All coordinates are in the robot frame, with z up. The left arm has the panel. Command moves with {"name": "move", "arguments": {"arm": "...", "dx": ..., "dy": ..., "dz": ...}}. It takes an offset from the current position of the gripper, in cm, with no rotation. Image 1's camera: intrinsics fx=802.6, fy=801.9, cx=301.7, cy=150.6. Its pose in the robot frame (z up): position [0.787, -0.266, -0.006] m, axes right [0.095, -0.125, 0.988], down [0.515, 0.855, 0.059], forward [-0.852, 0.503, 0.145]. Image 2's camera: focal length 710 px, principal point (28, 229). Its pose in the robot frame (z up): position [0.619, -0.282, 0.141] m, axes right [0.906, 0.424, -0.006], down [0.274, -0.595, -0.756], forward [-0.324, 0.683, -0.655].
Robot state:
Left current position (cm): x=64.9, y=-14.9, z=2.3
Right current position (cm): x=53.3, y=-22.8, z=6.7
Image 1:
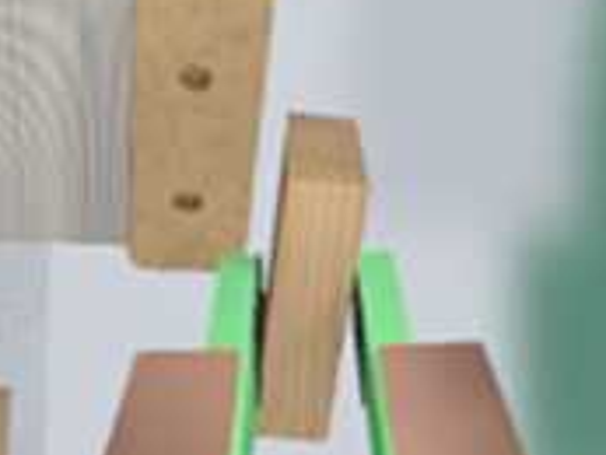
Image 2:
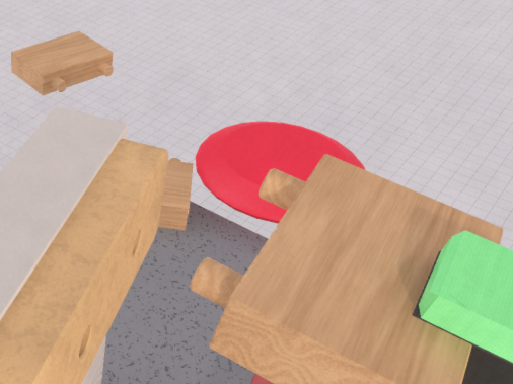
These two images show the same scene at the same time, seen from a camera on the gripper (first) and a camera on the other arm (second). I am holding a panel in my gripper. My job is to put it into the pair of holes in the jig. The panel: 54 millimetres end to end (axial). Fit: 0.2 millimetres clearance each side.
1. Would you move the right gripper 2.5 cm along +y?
{"name": "move", "arguments": {"arm": "right", "dx": 0.0, "dy": 2.5, "dz": 0.0}}

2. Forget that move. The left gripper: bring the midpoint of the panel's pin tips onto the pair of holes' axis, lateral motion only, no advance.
{"name": "move", "arguments": {"arm": "left", "dx": 0.0, "dy": -0.3, "dz": -3.2}}
